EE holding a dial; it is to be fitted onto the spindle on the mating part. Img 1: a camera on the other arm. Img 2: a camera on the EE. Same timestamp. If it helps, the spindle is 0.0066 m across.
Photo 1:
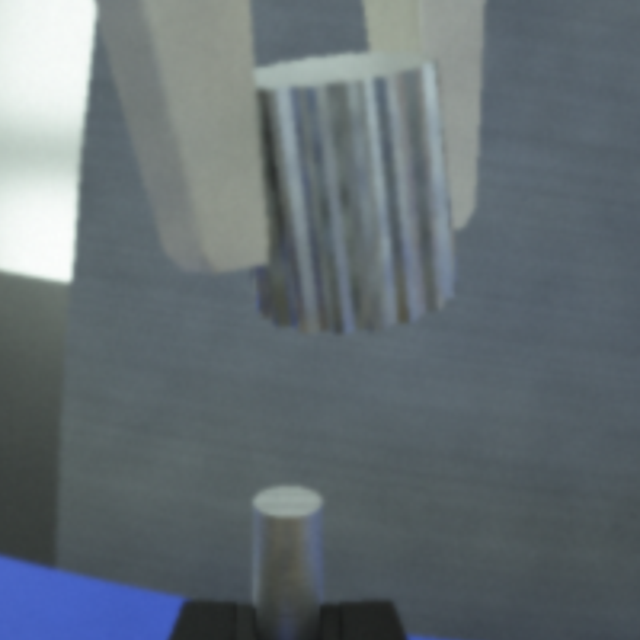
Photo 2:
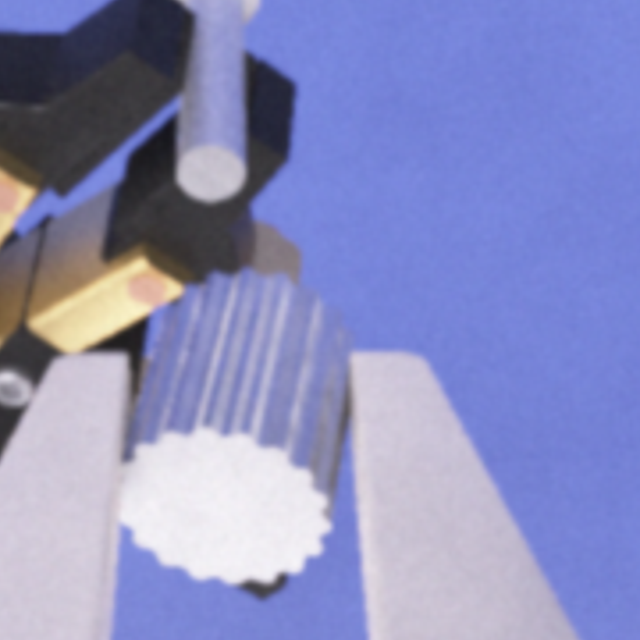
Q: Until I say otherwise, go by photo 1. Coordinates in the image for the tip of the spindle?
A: [288, 501]
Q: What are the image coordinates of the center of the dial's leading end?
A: [356, 293]
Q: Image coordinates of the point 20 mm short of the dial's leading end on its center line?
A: [330, 70]
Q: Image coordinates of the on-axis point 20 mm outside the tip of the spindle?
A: [288, 300]
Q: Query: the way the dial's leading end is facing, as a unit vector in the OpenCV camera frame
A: [0.13, 0.95, 0.28]
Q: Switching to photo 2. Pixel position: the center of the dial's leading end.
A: [258, 347]
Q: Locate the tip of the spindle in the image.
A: [211, 173]
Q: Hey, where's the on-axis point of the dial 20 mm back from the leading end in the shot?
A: [220, 507]
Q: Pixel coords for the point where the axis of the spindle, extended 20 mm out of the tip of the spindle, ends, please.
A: [209, 306]
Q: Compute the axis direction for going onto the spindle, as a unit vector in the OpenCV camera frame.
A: [0.05, -0.65, 0.76]
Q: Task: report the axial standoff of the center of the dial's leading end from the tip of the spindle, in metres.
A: 0.021 m
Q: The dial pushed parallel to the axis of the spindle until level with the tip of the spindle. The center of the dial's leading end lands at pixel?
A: [256, 207]
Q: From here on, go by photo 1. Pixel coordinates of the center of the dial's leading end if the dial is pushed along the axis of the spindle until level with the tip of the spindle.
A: [351, 502]
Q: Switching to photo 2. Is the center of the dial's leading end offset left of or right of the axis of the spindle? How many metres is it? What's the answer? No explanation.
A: Right, 0.004 m
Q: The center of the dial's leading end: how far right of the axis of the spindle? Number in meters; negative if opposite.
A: 0.004
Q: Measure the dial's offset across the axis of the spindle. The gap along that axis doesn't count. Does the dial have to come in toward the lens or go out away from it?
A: in
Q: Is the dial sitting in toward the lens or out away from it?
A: out
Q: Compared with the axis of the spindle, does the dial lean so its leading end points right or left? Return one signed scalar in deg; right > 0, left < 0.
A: 10
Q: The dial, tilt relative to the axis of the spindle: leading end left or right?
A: Right
